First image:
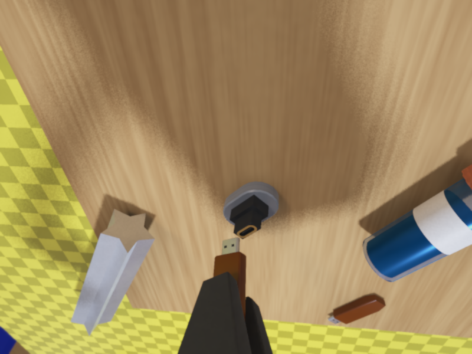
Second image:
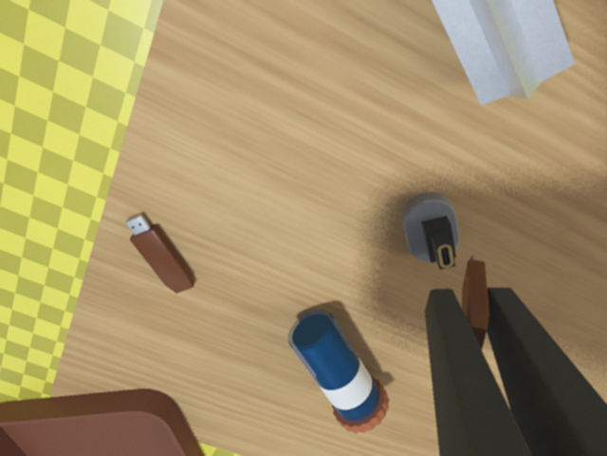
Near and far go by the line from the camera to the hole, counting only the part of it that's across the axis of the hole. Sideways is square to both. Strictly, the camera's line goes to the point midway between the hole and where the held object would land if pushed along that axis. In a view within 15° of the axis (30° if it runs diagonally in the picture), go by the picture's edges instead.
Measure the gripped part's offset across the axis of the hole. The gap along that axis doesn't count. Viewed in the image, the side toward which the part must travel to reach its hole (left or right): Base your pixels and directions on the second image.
Left

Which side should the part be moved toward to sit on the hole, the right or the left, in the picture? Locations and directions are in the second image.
left

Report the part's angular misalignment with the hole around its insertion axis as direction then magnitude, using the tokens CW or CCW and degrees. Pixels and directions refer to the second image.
CW 16

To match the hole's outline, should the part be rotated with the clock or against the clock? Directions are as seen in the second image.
against

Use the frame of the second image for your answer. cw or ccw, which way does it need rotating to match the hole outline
ccw

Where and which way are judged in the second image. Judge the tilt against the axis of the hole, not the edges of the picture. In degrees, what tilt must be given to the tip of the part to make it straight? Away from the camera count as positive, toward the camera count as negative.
-11°

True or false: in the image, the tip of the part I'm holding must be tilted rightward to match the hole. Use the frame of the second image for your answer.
False
